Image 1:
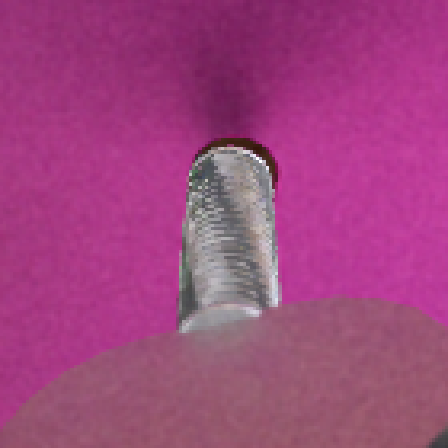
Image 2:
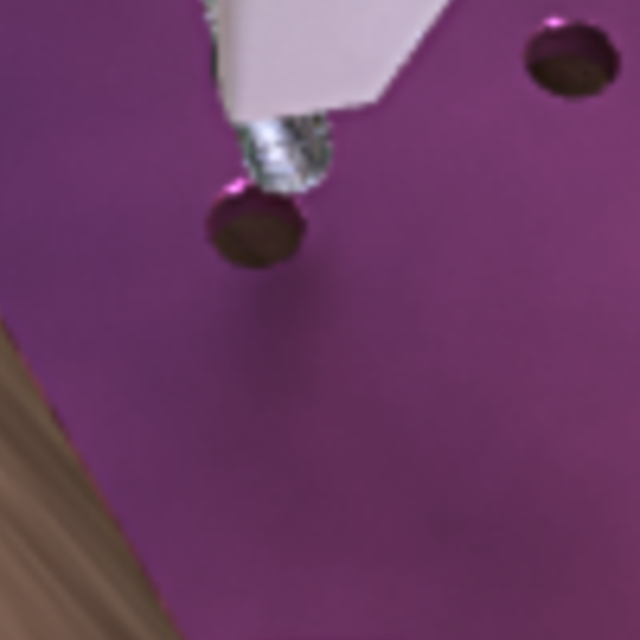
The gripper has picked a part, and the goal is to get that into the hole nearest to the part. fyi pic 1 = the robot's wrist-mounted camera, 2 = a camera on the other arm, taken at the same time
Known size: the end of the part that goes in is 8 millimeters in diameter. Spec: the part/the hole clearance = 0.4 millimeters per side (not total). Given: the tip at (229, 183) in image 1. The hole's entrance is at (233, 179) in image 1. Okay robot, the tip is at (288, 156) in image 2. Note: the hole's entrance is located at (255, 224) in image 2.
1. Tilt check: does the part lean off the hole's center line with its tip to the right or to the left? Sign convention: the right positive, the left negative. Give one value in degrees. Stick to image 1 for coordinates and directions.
-1
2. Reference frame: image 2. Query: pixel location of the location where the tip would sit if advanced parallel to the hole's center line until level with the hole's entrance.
(290, 212)
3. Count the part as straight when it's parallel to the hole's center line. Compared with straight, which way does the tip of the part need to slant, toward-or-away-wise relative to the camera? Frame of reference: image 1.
Away from the camera
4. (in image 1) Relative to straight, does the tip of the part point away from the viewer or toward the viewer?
toward
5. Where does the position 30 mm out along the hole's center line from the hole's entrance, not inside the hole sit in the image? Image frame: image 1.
(231, 314)
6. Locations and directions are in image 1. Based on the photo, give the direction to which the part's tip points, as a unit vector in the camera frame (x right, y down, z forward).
[0.00, -0.38, 0.93]
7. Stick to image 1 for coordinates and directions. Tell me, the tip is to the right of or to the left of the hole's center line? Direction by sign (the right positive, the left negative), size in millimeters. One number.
-0.4
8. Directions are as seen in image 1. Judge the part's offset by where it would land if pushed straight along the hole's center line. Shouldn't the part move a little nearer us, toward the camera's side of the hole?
No
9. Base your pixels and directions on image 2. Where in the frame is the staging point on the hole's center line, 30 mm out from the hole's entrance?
(244, 42)
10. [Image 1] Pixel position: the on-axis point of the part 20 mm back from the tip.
(229, 296)
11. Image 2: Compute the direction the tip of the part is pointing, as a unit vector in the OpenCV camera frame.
[0.17, 0.52, 0.84]
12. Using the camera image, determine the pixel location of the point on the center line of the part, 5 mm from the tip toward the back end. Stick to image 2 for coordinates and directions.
(282, 128)
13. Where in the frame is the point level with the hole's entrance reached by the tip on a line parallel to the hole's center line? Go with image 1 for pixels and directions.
(230, 147)
